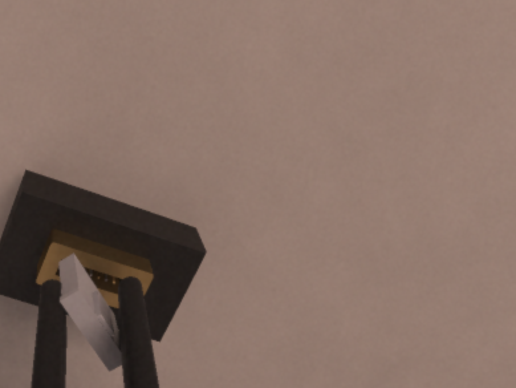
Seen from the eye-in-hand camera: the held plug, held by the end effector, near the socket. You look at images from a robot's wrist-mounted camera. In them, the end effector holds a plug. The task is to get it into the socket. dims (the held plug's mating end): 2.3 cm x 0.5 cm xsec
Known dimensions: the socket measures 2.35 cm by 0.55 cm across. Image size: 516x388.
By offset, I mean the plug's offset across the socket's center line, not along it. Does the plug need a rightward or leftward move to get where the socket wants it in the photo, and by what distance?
Rightward, 2.6 mm
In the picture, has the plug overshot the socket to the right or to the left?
It has overshot to the left.
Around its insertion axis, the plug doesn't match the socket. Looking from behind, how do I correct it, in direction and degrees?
Counter-clockwise by 39°
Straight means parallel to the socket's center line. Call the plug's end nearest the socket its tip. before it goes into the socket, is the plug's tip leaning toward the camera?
no
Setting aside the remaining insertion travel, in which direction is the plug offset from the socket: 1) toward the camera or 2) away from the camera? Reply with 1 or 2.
1
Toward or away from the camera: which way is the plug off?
Toward the camera
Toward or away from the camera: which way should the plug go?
Away from the camera
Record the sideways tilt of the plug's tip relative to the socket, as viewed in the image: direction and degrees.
Left, 2°
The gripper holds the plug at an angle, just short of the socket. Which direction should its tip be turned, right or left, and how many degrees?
Right, 2 degrees
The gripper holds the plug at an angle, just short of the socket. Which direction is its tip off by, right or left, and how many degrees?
Left, 2 degrees
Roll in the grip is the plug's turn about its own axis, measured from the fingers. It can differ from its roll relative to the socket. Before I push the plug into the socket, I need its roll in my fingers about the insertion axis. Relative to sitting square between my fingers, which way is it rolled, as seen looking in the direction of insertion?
Counterclockwise
